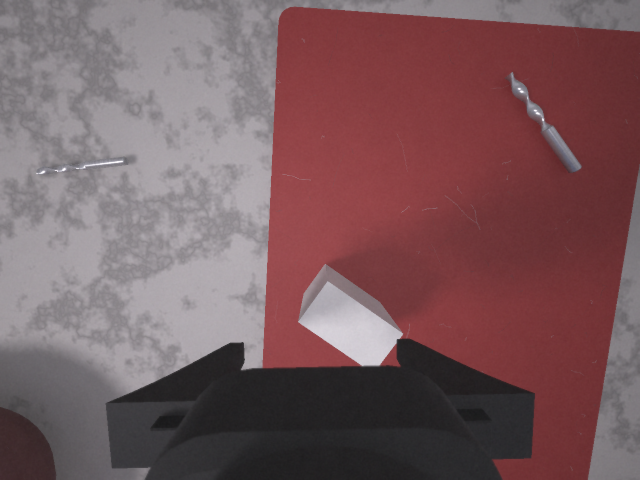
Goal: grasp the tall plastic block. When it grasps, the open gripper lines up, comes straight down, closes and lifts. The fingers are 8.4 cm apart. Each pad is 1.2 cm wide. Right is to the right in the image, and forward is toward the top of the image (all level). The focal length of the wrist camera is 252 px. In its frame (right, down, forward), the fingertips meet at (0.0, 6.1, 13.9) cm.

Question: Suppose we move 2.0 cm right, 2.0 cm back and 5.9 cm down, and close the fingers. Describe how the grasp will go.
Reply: It slips out as the fingers close.
